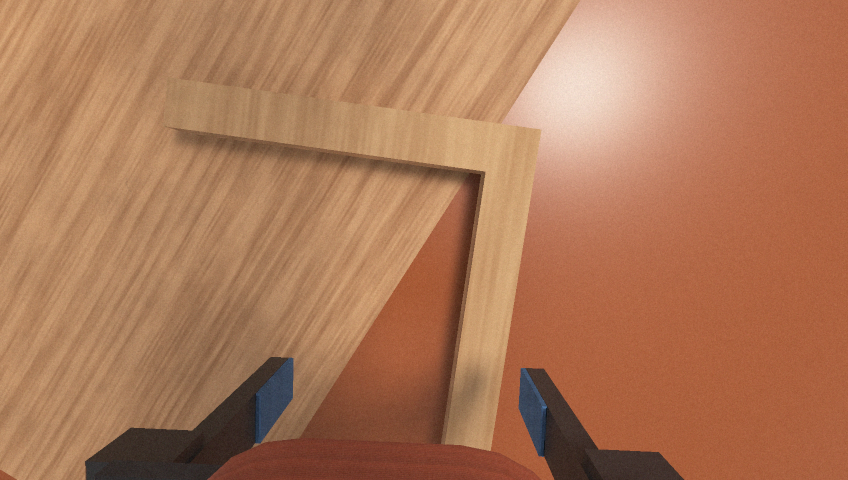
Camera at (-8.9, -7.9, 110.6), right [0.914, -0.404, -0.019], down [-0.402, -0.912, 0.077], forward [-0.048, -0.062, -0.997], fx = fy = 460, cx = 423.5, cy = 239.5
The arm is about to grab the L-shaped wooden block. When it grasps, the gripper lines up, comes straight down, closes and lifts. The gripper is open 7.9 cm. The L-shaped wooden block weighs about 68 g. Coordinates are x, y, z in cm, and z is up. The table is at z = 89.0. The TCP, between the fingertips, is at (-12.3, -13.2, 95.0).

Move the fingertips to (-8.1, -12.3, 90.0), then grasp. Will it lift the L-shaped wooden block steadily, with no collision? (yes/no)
yes
